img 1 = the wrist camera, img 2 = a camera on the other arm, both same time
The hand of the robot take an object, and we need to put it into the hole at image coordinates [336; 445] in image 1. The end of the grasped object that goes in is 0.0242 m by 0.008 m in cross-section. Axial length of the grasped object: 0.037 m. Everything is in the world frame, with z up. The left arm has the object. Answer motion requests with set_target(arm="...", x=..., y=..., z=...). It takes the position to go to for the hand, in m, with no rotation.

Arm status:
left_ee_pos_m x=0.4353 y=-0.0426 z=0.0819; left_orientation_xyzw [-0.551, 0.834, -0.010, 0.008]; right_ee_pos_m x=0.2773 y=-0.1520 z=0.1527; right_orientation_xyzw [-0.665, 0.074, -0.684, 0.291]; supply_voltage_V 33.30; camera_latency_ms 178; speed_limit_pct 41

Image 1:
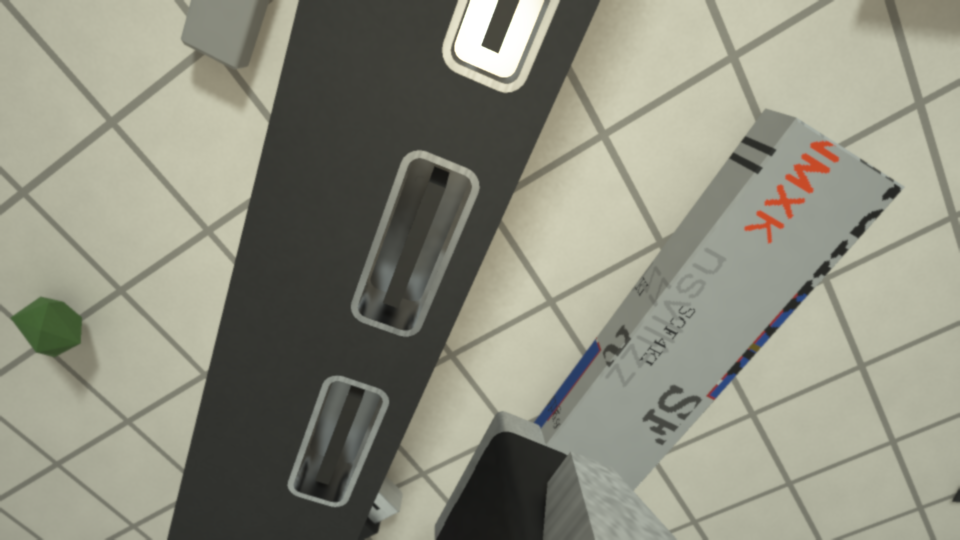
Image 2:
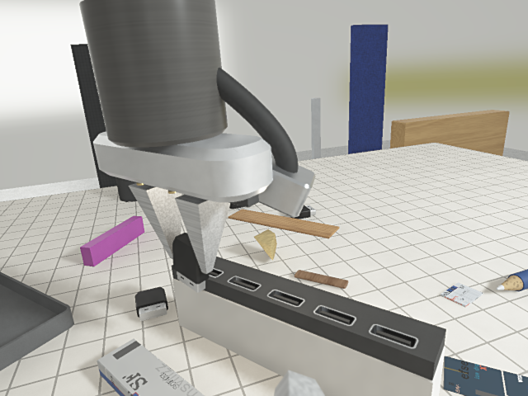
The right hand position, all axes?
x=0.2773 y=-0.1520 z=0.1527
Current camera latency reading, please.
178 ms
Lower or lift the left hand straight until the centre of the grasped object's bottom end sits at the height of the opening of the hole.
set_target(arm="left", x=0.4353, y=-0.0426, z=0.0788)
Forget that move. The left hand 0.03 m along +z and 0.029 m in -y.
set_target(arm="left", x=0.4353, y=-0.0716, z=0.1119)
